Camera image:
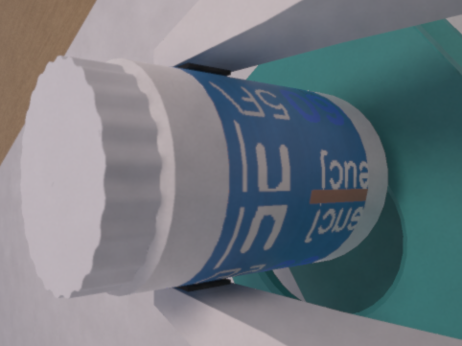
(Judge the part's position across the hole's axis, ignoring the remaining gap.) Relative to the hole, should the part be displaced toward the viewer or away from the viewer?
Away from the viewer
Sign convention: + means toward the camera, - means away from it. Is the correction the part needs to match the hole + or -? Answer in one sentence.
The correction is -.
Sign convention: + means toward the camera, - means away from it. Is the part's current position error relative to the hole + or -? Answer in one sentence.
The error is +.
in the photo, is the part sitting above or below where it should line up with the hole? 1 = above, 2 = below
1
